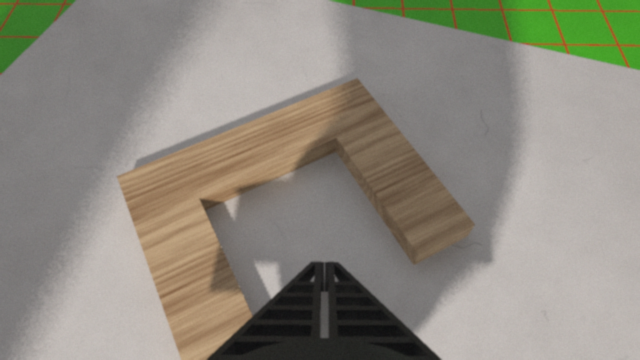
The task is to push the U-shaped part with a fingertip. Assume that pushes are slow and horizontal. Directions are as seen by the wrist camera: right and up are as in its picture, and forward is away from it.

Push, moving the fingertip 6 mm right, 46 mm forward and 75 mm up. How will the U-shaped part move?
It slides, and turns counterclockwise by about 15° (seen from above).
